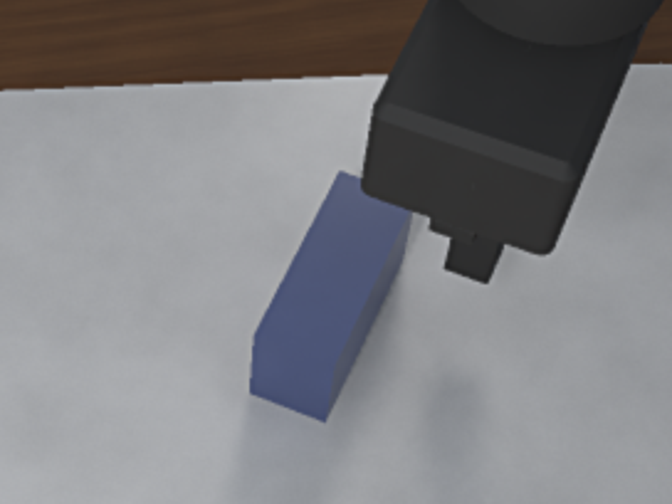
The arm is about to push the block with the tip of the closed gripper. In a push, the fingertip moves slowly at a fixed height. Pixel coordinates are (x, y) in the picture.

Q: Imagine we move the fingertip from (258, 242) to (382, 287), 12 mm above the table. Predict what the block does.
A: It slides, and turns clockwise by about 45° (seen from above).
